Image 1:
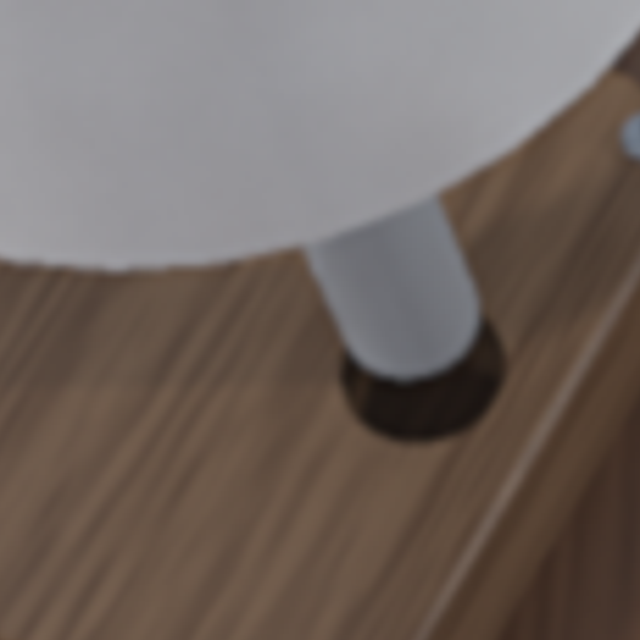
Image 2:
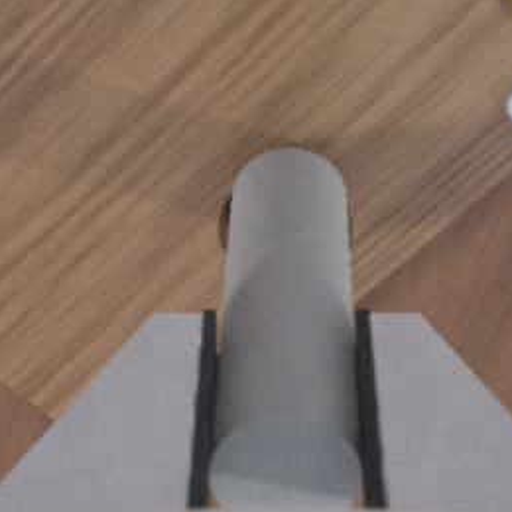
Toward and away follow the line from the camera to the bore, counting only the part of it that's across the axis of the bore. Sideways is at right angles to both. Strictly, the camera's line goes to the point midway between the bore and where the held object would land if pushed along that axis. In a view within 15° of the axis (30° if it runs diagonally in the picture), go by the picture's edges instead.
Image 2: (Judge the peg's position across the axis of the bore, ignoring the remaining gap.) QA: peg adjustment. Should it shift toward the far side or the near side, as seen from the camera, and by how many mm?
Far side, 5 mm

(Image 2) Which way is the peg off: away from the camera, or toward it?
toward

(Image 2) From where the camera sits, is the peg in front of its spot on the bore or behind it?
in front
